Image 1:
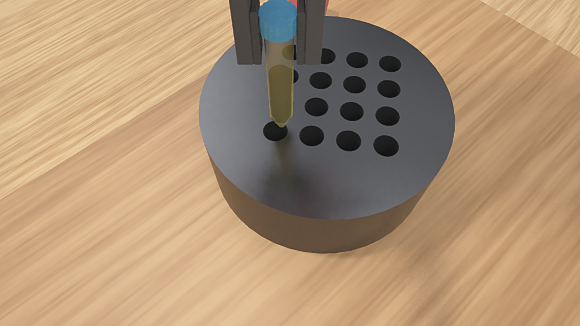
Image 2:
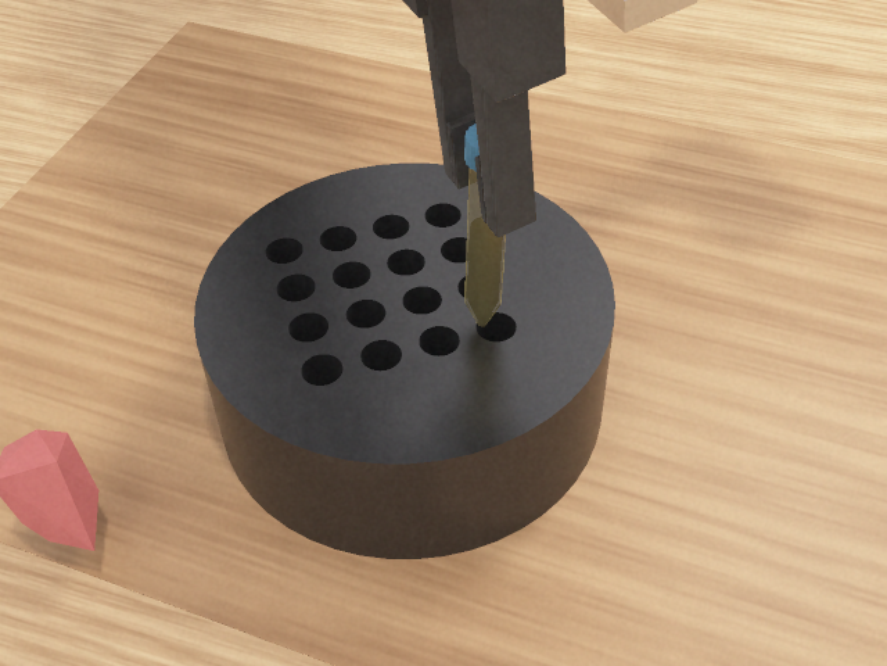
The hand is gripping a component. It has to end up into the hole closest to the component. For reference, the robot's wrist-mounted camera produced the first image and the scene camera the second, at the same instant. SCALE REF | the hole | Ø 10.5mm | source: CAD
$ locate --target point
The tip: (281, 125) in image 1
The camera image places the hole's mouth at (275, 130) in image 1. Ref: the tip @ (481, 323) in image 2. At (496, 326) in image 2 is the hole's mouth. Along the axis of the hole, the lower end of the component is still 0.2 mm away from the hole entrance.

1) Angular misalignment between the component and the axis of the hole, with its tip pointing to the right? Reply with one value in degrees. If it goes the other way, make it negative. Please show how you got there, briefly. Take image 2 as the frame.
Tip at (481, 323)
30 mm back along its center line: (486, 235)
If it were straight, that would be at (482, 237)
The difference has a component of 4.0 px to the right
At about 4.17 px/mm, that's 4.0 / 4.17 = 1.0 mm
Its back end leans asin(1.0 / 30) = 2° that way, so its tip points to the left
Answer: -2
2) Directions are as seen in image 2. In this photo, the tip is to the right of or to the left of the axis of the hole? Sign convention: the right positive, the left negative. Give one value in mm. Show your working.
Tip at (481, 323), hole at (496, 326)
Gap along the axis ≈ 0.2 mm
Pushed straight in, it lands at (481, 324)
Its miss has a component of 14.4 px to the left
Scale that way ≈ 3.86 px/mm
Offset = 14.4 / 3.86 = 3.7 mm
Answer: -3.7
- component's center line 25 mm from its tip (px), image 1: (280, 87)
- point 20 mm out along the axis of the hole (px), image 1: (273, 100)
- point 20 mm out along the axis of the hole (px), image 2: (497, 271)
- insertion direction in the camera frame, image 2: [0.02, 0.68, 0.73]
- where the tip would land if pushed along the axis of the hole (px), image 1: (281, 125)
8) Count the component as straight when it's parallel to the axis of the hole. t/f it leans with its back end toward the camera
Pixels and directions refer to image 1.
true
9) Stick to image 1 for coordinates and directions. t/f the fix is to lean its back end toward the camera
false
